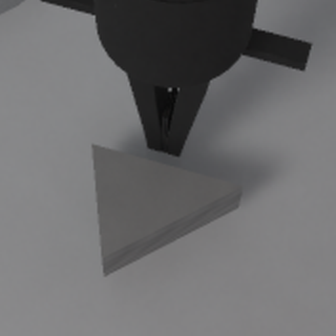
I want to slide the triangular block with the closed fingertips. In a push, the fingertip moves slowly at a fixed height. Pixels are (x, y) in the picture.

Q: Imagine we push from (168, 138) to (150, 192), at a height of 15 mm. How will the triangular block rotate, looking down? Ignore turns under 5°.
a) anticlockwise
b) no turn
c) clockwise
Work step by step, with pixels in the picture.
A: In the picture, it goes mostly down.
The center of mass is at (145, 206).
The push's line passes through the center of mass.
Pushing down, through the center of mass, slides it with almost no turn.
Answer: b
